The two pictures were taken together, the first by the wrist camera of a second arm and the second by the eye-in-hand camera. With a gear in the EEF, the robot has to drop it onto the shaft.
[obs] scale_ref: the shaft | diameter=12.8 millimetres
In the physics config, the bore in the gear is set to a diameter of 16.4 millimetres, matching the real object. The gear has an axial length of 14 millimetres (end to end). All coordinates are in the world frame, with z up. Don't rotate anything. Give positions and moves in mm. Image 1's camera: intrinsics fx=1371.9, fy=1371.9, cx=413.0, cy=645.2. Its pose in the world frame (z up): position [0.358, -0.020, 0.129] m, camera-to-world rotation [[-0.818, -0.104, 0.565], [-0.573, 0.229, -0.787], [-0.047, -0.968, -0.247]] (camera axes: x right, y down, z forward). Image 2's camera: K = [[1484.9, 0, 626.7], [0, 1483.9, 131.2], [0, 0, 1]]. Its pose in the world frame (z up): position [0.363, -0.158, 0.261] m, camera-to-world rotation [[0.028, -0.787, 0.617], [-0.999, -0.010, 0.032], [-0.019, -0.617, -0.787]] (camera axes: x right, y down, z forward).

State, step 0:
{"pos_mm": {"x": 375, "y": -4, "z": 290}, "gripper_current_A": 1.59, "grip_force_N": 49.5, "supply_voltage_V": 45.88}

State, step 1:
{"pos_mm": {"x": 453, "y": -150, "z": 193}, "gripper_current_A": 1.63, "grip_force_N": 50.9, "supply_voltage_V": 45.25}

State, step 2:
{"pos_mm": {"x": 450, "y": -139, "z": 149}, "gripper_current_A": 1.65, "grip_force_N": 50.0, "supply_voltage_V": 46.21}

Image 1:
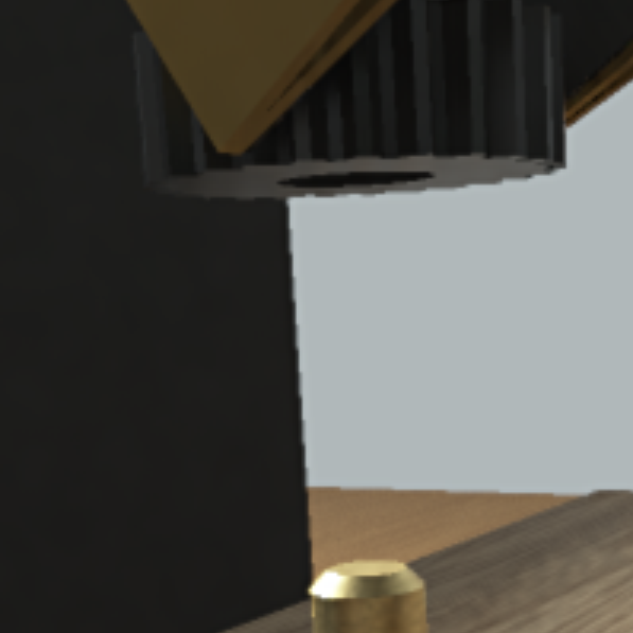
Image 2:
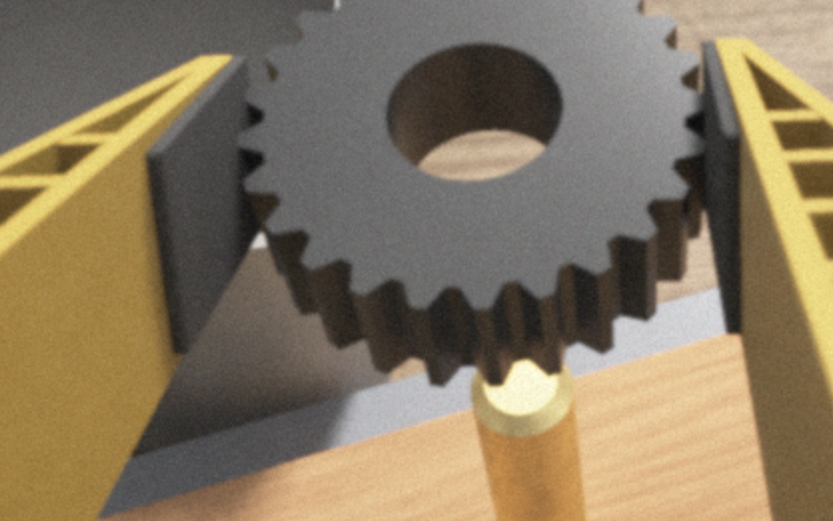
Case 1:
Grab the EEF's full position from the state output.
{"x": 450, "y": -139, "z": 149}
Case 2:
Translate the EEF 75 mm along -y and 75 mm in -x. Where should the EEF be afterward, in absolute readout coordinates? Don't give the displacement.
{"x": 375, "y": -214, "z": 149}
